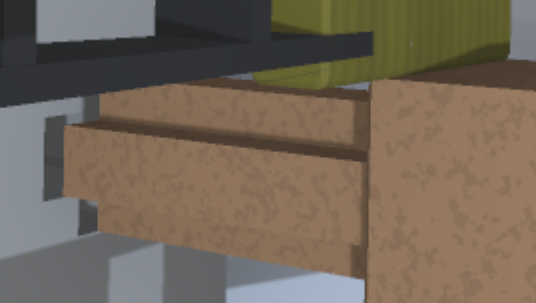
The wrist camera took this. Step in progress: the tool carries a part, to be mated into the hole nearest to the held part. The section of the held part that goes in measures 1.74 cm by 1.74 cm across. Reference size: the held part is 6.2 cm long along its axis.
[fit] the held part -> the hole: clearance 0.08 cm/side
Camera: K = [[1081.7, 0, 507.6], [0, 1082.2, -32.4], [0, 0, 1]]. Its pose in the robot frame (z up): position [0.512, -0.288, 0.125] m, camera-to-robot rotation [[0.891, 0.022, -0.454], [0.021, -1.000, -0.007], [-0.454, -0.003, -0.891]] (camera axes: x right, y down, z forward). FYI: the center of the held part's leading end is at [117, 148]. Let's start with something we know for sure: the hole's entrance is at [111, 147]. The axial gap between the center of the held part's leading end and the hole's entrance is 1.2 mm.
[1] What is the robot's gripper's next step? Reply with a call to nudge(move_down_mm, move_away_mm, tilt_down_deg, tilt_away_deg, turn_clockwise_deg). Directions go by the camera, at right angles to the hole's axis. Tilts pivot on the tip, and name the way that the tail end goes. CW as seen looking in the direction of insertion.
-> nudge(0.0, 0.2, 0, 0, 0)

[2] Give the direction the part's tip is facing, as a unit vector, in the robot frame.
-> [-1.00, 0.00, 0.00]

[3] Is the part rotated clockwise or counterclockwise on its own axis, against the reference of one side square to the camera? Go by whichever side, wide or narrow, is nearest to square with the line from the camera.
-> counterclockwise

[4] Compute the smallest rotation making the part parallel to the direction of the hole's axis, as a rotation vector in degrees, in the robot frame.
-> [0, 0, 0]

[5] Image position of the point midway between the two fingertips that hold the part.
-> [476, 172]

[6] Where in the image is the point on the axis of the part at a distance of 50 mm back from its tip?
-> [497, 198]

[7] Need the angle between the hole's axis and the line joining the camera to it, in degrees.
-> 44°

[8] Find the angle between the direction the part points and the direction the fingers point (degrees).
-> 90°

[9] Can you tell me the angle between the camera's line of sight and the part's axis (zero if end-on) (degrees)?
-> 44°

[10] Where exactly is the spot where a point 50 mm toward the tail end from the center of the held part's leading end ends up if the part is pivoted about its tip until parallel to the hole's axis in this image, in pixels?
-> [497, 198]

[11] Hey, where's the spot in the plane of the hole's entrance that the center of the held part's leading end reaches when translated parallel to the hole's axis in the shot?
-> [110, 147]
